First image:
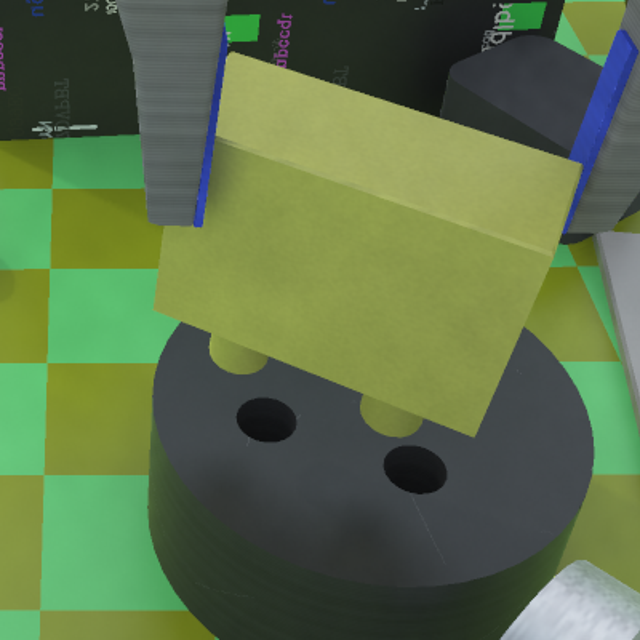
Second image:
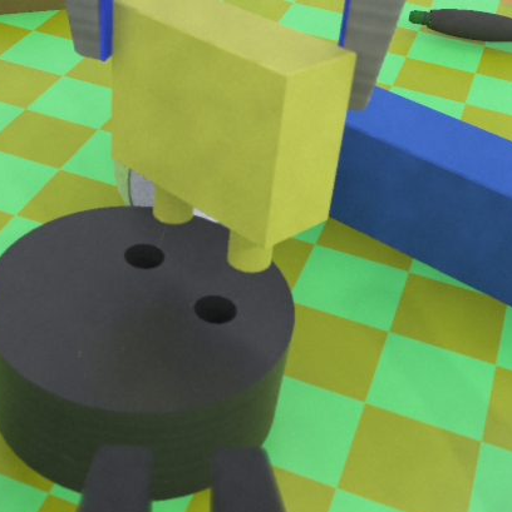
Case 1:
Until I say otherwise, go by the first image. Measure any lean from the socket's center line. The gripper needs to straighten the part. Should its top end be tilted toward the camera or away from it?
away
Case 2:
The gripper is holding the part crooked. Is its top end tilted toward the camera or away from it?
toward
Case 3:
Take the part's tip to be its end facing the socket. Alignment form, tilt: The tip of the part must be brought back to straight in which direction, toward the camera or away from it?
The tip must be brought back 3.5° toward the camera.
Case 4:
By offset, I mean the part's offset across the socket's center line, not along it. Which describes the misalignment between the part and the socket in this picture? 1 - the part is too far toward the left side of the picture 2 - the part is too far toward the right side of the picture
1
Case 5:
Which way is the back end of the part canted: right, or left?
It's canted right.
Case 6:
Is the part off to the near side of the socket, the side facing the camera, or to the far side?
near
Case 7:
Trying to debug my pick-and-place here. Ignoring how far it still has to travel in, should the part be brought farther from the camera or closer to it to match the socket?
Farther
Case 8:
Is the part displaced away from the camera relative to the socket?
No
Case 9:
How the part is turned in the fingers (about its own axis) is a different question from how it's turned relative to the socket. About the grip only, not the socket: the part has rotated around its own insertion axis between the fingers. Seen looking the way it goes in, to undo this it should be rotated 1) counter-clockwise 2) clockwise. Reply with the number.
1
